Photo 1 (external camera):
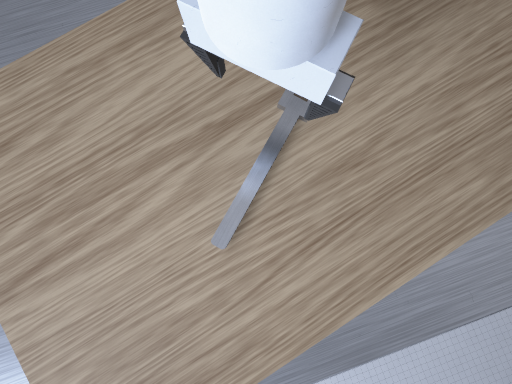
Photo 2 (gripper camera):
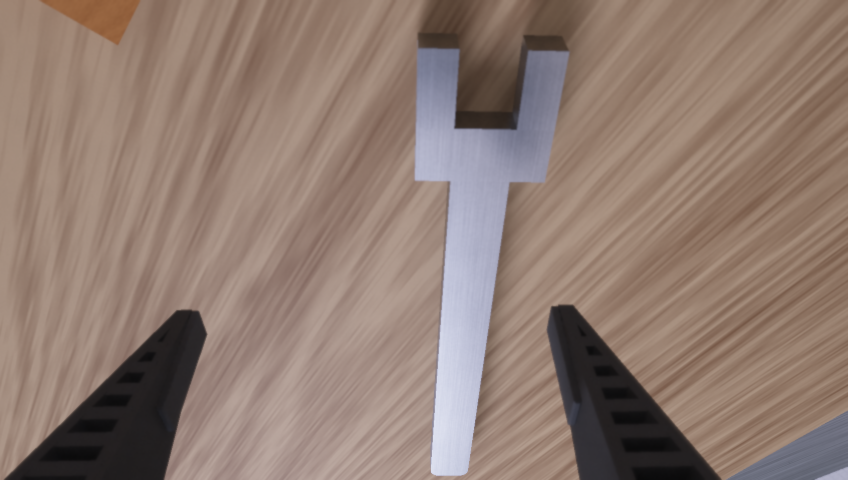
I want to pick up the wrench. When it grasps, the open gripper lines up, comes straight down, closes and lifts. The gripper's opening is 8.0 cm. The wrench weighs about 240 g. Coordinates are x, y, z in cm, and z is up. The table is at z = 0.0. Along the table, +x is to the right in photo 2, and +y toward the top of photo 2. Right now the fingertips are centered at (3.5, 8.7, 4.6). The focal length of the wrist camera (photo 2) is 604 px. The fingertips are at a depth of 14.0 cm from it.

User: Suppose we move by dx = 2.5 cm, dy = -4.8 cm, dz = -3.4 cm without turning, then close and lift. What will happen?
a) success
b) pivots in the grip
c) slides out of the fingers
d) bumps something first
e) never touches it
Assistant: e

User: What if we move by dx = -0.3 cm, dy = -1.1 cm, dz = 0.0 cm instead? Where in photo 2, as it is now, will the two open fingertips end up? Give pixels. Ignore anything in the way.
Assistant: (202, 352) and (530, 348)

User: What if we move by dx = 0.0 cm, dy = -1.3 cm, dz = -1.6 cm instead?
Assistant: (231, 307) and (531, 303)
